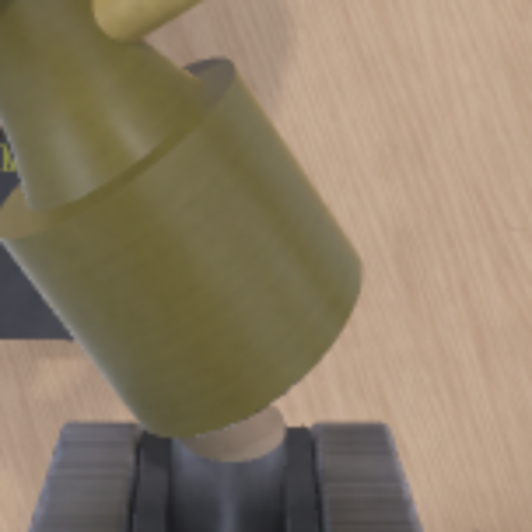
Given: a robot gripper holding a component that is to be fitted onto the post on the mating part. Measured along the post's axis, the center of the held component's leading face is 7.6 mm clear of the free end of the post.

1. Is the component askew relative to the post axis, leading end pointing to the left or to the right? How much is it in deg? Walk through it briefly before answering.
Leading end at x=246, y=328
20 mm back along its center line: x=76, y=85
If it were straight, that would be at x=254, y=33
The difference has a component of 176.2 px to the left
At about 16.03 px/mm, that's 176.2 / 16.03 = 11.0 mm
Its tail end leans asin(11.0 / 20) = 33° that way, so its leading end points to the right
Answer: 33° right

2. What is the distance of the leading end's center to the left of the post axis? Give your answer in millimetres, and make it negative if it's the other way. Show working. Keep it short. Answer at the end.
Leading end at x=246, y=328, post at x=229, y=424
Gap along the axis ≈ 7.6 mm
Pushed straight on, it lands at x=244, y=432
Its miss has a component of 14.5 px to the right
Scale that way ≈ 14.66 px/mm
Offset = 14.5 / 14.66 = 1.0 mm
Answer: -1.0

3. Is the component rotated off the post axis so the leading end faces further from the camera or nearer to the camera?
Further
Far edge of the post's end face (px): x=231, y=390
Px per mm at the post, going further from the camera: 9.2
